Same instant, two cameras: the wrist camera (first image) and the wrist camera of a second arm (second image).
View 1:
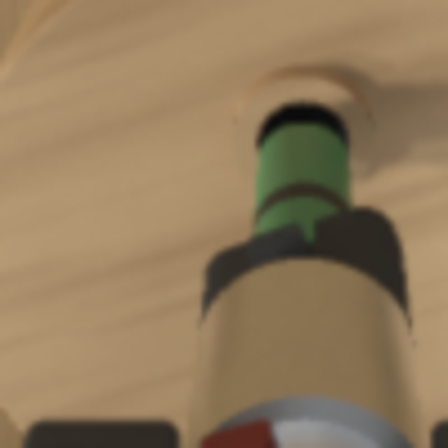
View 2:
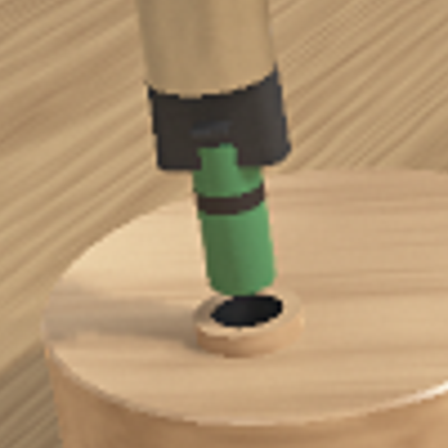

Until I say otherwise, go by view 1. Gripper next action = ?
It's lined up and straight, so guide it straight in.
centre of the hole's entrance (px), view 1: [303, 143]
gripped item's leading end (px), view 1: [303, 164]
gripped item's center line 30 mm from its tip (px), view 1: [304, 367]
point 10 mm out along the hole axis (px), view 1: [303, 195]
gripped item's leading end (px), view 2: [242, 280]
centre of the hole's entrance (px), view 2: [247, 310]
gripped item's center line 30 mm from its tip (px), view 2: [209, 59]
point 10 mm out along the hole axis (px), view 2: [236, 239]
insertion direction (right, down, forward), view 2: [0.14, 0.93, 0.34]
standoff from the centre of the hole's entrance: 0.004 m
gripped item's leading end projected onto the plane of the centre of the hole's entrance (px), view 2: [247, 310]
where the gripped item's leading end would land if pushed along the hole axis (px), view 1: [303, 143]
